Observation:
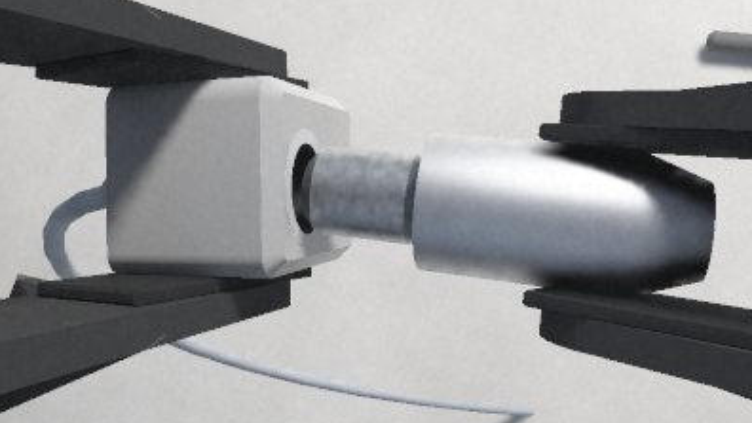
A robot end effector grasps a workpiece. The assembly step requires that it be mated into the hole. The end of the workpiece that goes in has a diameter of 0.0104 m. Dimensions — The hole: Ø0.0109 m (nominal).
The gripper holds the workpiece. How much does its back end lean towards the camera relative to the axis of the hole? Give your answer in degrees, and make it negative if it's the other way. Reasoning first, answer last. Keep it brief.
If it were straight, the workpiece would be seen about 71° from end-on
It's seen about 71° from end-on
Its back end leans 71 - 71 = 0°
=> 0
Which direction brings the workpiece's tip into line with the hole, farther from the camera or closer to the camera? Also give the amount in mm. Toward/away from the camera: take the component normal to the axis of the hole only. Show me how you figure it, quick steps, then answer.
Tip at [311, 188], hole at [307, 188]
Gap along the axis ≈ 0.5 mm
Pushed straight in, it lands at [307, 188]
Its miss has a component of 0.4 px farther from the camera
Scale that way ≈ 2.81 px/mm
Offset = 0.4 / 2.81 = 0.1 mm
=> Closer, 0.1 mm
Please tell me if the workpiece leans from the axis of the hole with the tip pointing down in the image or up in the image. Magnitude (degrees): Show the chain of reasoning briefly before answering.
Tip at [311, 188]
30 mm back along its center line: [576, 217]
If it were straight, that would be at [577, 183]
The difference has a component of 33.6 px down in the image
At about 9.38 px/mm, that's 33.6 / 9.38 = 3.6 mm
Its back end leans asin(3.6 / 30) = 7° that way, so its tip points up in the image
=> Up, 7°
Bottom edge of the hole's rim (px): [308, 233]
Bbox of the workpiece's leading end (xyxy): [301, 158, 321, 218]
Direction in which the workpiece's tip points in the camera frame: [-0.94, -0.10, 0.34]
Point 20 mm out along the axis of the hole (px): [476, 185]
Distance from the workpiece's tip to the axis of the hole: 0.1 mm
